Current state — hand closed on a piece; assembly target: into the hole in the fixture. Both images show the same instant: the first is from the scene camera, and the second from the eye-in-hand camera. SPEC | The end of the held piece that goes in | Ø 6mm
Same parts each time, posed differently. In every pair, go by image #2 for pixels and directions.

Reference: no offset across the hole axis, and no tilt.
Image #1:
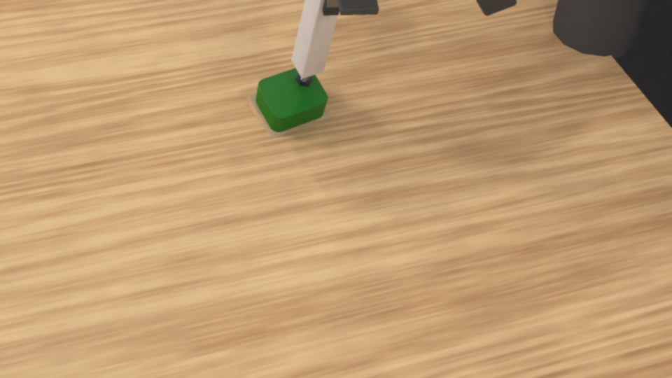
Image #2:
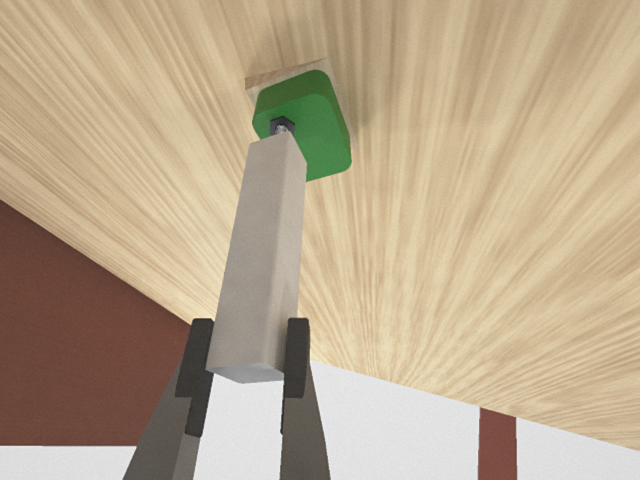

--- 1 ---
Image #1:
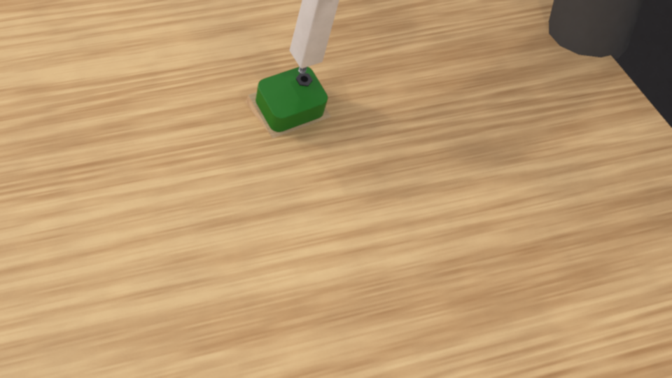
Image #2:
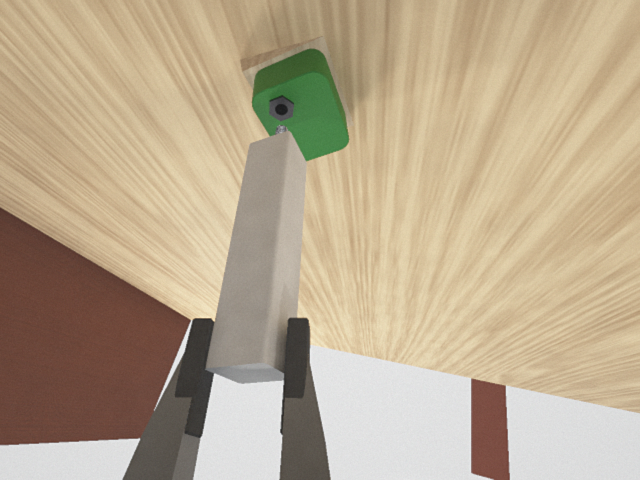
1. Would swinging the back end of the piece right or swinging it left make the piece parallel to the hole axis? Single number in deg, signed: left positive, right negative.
-4
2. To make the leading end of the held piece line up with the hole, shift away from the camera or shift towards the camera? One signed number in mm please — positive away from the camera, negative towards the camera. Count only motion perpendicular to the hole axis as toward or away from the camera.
-3
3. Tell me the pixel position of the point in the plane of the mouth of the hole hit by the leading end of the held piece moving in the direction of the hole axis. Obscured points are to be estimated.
(282, 115)
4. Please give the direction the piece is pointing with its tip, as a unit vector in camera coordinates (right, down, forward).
[0.01, -0.81, 0.59]
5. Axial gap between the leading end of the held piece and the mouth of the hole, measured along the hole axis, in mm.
11 mm

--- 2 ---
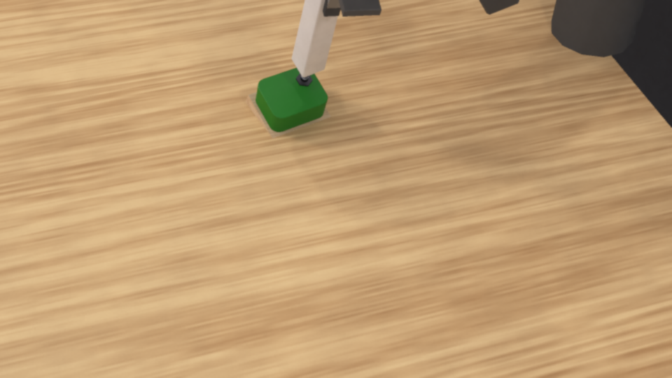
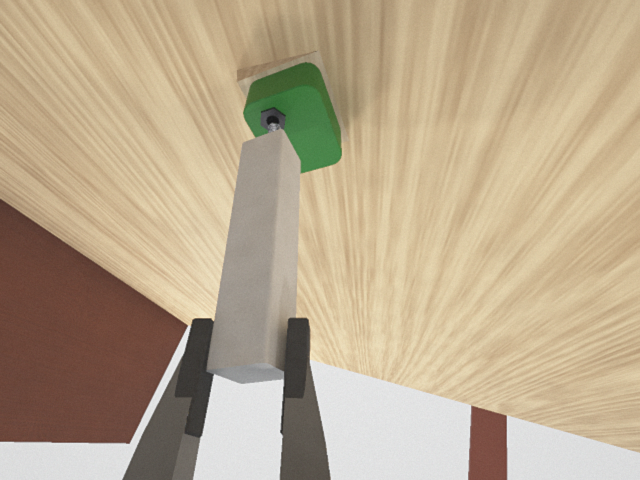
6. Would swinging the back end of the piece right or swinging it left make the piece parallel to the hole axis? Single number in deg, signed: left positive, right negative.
2
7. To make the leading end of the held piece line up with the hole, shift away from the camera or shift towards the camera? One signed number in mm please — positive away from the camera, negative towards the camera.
0
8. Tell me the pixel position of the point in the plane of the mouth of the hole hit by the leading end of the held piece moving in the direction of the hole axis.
(275, 122)
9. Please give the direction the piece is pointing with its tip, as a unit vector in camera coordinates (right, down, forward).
[-0.02, -0.81, 0.58]
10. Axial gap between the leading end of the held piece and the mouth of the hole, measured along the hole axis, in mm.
5 mm

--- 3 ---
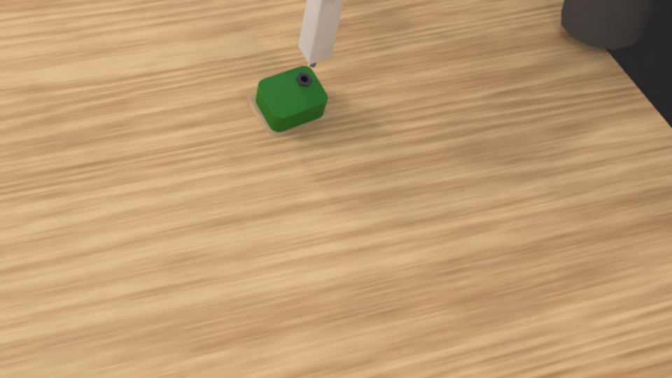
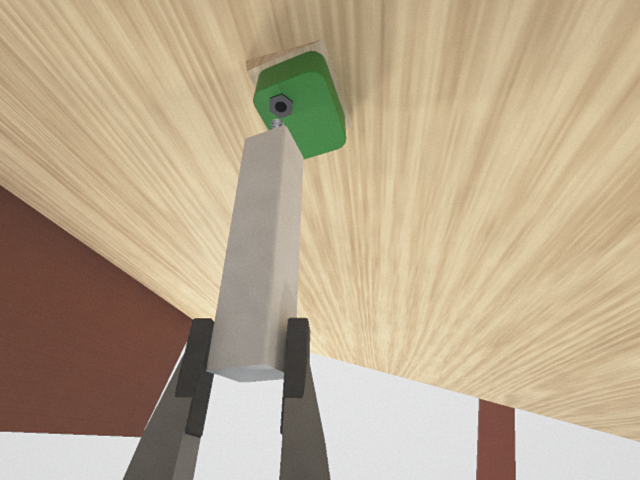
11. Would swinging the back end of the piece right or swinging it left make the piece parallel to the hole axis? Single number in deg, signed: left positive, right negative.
1
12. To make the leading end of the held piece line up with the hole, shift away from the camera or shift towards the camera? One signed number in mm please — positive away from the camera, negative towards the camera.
3
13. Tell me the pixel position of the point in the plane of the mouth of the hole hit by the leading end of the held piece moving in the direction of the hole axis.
(280, 100)
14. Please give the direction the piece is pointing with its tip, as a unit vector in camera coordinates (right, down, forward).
[0.00, -0.83, 0.56]
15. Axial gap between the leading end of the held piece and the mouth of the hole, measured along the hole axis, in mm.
20 mm
